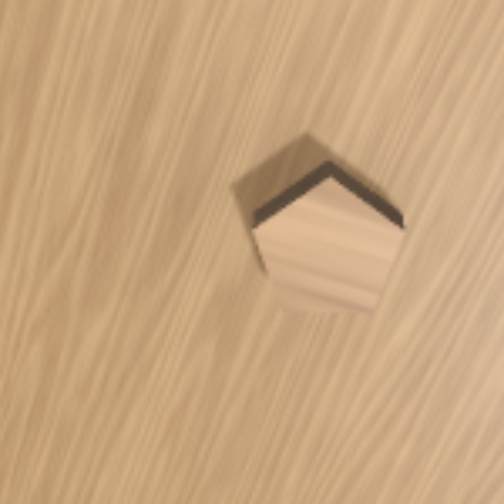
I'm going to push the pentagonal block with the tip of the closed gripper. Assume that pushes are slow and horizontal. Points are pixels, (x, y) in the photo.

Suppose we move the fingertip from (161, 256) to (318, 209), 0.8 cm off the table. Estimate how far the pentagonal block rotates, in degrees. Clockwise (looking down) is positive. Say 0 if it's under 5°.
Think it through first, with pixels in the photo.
In the photo, it goes mostly right.
The center of mass is at (328, 244).
The push's line passes above the center of mass.
Pushing right, above the center of mass, turns it clockwise.
Answer: 39
